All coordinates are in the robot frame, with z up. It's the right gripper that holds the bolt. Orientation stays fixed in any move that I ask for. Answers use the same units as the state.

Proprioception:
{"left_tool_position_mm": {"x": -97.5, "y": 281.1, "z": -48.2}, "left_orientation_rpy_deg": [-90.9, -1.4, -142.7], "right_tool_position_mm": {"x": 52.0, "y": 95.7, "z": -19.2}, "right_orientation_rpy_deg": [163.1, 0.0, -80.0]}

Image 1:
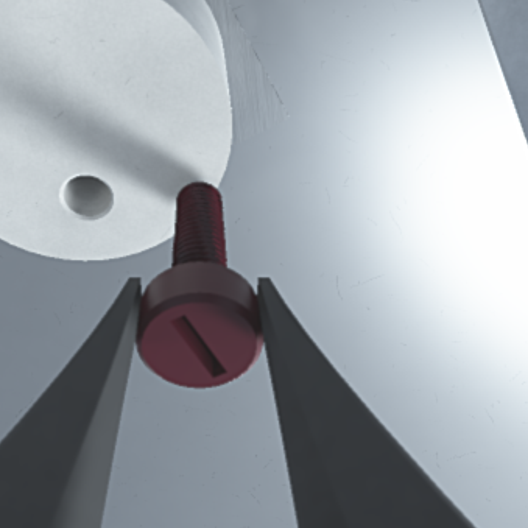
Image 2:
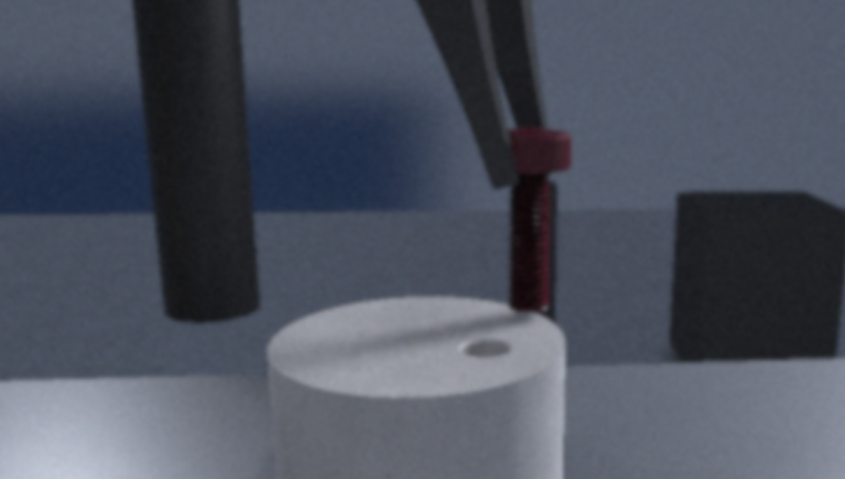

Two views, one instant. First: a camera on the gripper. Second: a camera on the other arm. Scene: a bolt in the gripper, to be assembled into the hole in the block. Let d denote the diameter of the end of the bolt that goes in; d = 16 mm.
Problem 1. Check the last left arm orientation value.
[-90.9, -1.4, -142.7]
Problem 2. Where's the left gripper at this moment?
{"x": -97.5, "y": 281.1, "z": -48.2}
